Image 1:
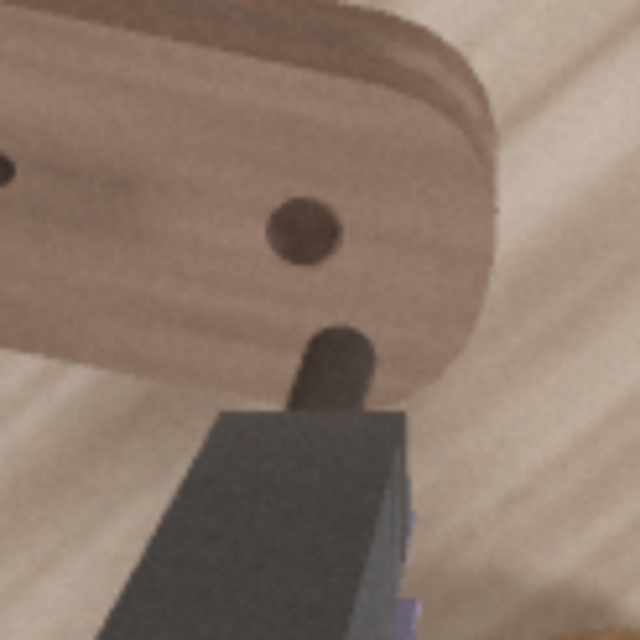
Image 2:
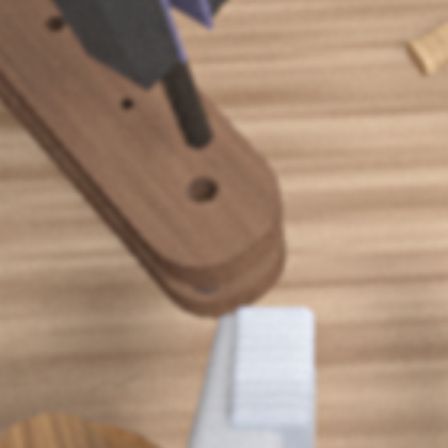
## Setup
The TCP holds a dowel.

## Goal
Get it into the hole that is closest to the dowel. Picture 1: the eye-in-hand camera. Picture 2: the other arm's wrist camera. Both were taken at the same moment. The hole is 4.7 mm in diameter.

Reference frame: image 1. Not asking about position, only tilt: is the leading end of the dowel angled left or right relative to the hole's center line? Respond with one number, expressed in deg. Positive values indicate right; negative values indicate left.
4
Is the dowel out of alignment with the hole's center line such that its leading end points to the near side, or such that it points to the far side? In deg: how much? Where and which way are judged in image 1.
near side, 4°
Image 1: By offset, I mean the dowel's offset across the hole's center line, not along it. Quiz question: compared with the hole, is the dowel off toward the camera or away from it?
Away from it
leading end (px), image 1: (340, 359)
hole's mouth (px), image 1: (301, 233)
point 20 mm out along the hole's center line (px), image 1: (281, 338)
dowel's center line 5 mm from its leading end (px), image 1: (329, 394)
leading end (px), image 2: (198, 136)
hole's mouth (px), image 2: (201, 188)
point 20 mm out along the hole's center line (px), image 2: (186, 115)
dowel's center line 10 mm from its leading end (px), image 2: (182, 93)
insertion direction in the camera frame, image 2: [-0.01, 0.31, 0.95]
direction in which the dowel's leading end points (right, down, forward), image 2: [0.09, 0.31, 0.95]
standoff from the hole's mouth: 19.9 mm
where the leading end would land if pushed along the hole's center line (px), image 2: (213, 206)
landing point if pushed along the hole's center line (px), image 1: (354, 253)
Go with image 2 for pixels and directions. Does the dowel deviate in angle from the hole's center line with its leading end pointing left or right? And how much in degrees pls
right, 5°
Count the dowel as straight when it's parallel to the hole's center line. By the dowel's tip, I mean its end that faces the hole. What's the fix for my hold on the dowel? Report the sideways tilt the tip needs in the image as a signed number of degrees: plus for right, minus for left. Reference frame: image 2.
-5°
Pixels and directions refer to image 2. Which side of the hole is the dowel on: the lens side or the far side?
the lens side
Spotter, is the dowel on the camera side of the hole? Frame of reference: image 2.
Yes
